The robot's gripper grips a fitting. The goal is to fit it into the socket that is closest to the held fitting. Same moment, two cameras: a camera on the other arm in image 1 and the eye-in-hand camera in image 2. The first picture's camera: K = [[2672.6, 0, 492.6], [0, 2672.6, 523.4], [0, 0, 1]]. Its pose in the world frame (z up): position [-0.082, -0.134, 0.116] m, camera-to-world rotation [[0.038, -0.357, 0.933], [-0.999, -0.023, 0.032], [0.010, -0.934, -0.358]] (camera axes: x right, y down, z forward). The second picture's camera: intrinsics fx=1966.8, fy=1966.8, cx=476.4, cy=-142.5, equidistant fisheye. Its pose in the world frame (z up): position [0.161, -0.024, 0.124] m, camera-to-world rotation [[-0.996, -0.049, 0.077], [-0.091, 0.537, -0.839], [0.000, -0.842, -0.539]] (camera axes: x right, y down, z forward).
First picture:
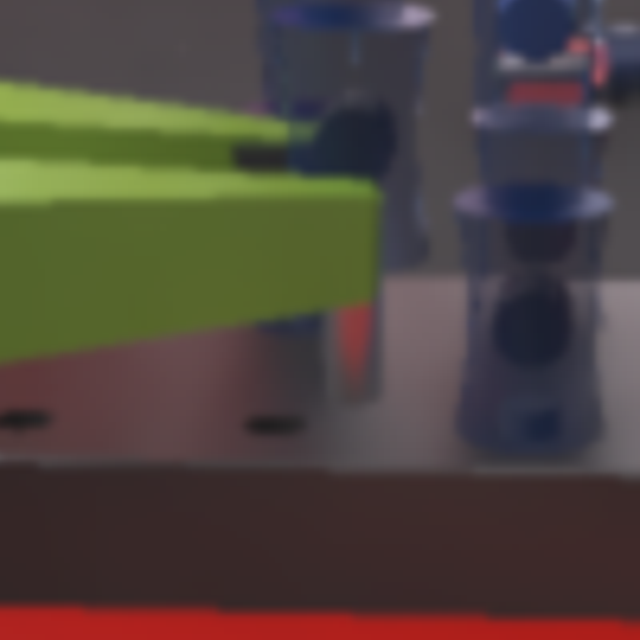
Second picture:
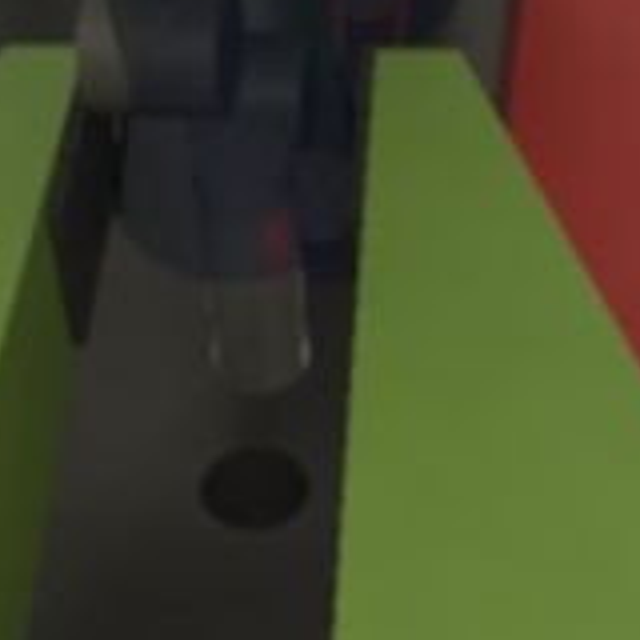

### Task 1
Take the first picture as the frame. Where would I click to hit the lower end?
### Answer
(354, 396)

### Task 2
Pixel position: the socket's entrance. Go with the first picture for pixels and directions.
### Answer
(275, 425)

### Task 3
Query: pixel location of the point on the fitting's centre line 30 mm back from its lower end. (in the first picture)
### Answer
(352, 113)

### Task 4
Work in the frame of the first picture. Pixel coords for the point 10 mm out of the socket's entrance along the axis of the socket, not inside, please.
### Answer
(273, 333)

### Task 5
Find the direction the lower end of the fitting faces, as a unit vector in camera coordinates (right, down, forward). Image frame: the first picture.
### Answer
[-0.01, 0.93, 0.36]

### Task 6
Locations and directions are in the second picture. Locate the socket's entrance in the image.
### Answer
(254, 488)

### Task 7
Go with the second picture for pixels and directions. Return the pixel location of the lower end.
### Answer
(261, 361)

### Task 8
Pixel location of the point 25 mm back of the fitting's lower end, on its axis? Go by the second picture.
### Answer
(231, 67)

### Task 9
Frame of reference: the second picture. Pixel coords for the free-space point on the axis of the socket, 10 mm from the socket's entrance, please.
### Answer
(241, 384)

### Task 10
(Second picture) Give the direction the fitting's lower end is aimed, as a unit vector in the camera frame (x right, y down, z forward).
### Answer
[0.00, 0.84, 0.54]

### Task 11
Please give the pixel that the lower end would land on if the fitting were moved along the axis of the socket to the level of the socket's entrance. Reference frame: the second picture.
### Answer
(265, 392)

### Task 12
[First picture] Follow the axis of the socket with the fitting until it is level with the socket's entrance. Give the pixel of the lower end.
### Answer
(354, 424)

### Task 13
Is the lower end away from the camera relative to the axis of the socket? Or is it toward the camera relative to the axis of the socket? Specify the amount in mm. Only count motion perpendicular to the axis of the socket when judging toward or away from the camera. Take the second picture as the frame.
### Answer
Away, 8.2 mm
